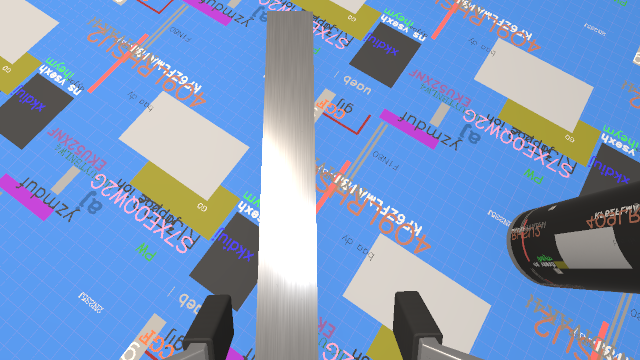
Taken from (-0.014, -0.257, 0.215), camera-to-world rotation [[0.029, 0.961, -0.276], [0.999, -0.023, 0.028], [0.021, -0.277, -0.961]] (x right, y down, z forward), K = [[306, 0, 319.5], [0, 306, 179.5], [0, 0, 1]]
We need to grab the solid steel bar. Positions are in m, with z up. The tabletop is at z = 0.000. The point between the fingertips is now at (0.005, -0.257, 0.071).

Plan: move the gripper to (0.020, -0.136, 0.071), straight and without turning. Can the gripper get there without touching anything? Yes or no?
Yes

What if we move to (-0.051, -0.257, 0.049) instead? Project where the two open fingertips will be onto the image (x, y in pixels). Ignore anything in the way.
(247, 199) and (374, 197)

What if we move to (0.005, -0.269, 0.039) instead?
(225, 307) and (356, 304)

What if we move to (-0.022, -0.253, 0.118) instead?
(209, 243) and (433, 240)

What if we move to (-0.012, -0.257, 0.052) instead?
(243, 274) and (381, 271)

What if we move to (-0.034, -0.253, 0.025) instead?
(261, 235) and (375, 233)

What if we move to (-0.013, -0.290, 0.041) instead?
(186, 273) and (316, 270)
